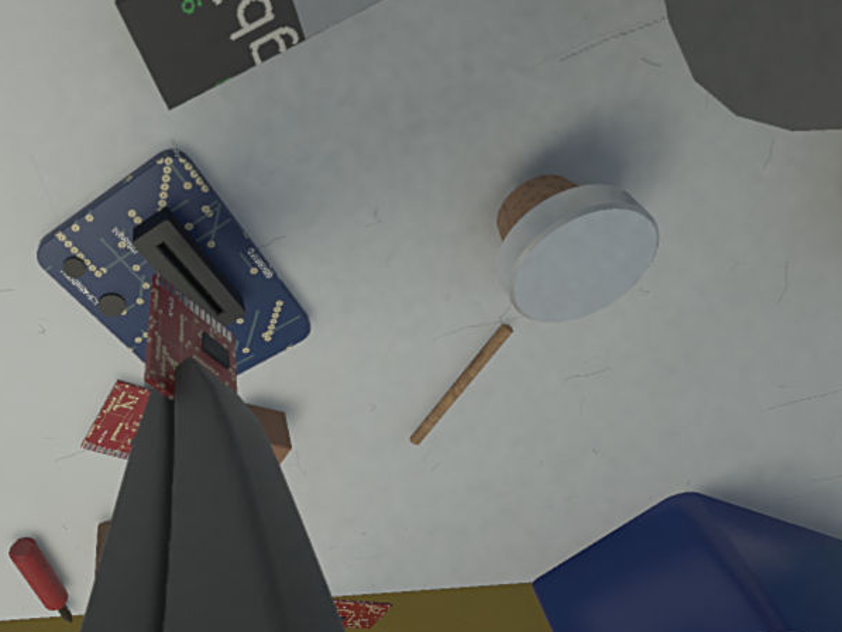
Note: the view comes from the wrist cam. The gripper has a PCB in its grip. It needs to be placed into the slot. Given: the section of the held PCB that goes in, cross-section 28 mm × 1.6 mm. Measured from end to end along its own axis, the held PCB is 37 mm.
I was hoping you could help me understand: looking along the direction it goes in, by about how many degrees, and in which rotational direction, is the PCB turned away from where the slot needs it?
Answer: 9° counterclockwise

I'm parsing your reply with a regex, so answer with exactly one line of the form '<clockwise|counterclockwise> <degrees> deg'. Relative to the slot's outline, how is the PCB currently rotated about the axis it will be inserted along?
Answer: counterclockwise 9 deg

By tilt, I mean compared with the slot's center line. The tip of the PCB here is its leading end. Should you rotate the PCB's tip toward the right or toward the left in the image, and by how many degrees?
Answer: Toward the left, 3°

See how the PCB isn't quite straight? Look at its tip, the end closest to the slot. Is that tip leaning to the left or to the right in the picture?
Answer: Right

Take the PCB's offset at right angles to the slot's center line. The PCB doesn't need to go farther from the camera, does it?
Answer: Yes, it does.

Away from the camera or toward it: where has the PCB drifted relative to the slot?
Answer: Toward it
